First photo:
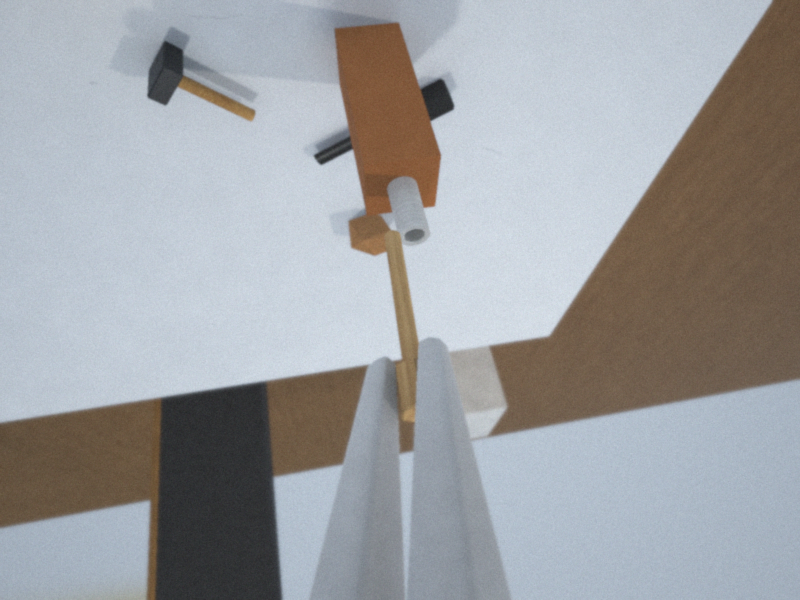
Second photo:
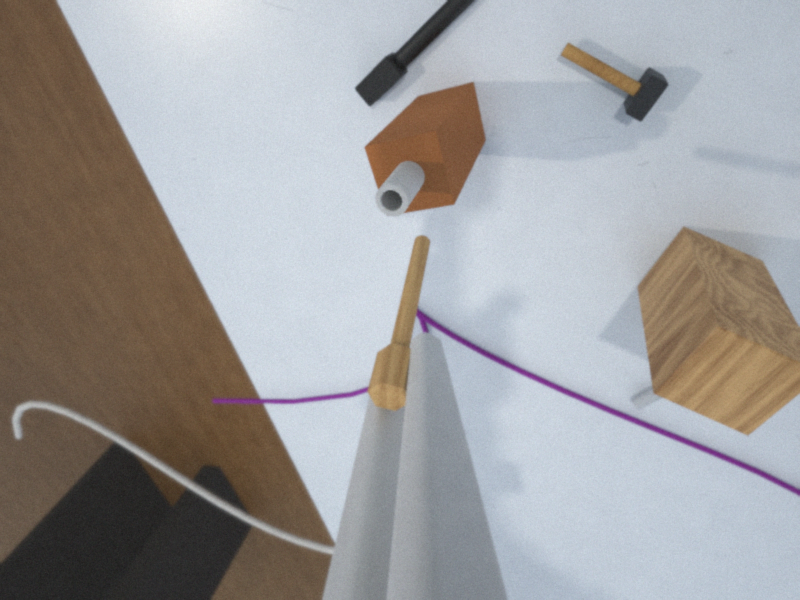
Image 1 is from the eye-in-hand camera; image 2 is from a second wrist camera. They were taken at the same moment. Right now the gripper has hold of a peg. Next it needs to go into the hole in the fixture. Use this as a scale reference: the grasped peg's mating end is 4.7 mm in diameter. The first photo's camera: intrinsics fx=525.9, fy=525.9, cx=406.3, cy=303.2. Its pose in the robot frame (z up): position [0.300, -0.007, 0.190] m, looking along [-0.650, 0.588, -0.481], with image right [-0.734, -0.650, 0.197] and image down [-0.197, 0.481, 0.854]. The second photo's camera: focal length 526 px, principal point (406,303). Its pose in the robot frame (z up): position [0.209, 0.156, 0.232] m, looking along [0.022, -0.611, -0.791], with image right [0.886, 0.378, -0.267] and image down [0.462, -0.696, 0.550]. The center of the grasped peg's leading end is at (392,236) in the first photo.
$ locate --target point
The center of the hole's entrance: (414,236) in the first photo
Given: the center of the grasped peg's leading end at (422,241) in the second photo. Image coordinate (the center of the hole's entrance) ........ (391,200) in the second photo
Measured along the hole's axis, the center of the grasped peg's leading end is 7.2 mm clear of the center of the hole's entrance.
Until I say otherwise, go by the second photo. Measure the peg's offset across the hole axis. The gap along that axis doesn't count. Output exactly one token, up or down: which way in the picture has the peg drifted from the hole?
down
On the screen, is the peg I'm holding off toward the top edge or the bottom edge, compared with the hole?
bottom
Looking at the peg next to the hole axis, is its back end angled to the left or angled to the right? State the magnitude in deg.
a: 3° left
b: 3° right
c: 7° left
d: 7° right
d
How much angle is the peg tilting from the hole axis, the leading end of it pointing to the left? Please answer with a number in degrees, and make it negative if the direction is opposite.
7
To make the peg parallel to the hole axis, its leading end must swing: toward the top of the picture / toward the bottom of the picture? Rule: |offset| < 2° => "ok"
down
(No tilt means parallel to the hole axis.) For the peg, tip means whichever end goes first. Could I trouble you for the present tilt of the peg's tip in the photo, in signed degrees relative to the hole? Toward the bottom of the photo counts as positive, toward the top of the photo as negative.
-8°
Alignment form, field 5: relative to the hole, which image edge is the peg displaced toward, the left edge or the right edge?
Right edge
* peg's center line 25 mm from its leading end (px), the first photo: (402,302)
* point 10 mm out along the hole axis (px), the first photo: (421,261)
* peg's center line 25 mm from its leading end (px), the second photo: (410,298)
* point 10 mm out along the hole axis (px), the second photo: (381,214)
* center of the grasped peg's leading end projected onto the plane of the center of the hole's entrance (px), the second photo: (428,230)
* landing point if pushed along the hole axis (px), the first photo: (388,216)
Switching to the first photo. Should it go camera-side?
No.
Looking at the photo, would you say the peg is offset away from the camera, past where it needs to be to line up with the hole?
No
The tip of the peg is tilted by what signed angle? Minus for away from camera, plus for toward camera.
-10°
